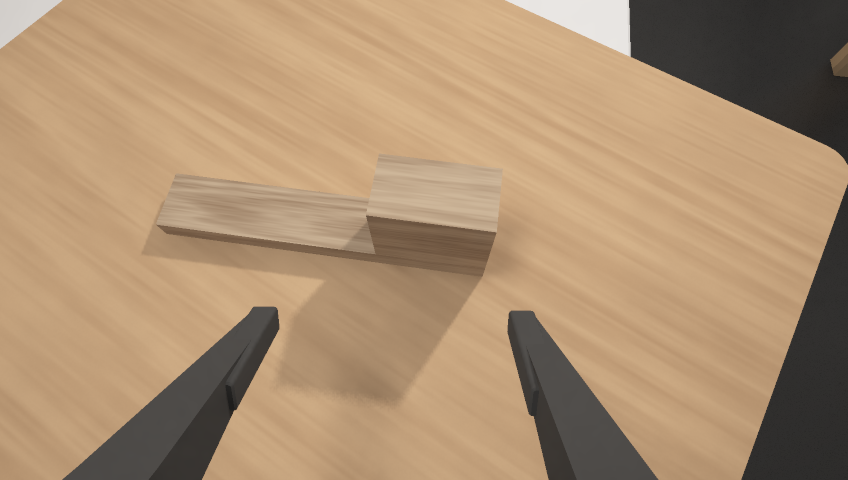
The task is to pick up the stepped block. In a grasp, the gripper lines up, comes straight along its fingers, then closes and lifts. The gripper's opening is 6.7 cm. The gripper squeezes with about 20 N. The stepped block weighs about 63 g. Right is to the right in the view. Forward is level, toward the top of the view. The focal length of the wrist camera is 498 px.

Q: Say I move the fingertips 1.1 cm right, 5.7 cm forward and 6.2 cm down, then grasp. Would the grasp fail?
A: No.
